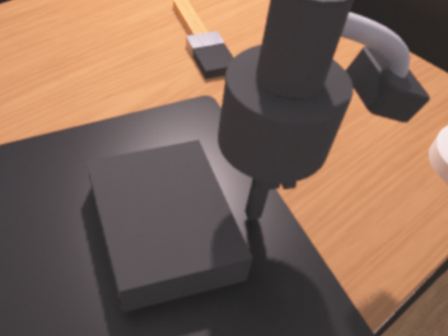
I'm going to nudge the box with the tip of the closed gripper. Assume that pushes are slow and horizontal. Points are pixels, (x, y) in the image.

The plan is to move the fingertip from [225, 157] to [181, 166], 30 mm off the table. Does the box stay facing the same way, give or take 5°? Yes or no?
No

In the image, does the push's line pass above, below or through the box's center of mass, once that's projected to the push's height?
Above it

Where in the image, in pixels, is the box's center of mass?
[163, 219]

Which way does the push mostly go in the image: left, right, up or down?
left
